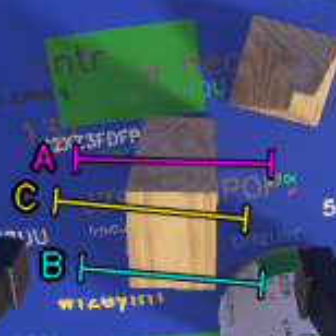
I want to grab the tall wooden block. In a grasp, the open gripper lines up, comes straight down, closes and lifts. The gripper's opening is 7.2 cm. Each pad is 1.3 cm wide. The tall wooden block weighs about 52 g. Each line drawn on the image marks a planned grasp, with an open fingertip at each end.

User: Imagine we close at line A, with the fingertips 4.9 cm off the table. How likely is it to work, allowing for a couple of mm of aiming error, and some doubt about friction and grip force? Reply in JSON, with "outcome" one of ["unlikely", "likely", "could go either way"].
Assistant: {"outcome": "likely"}
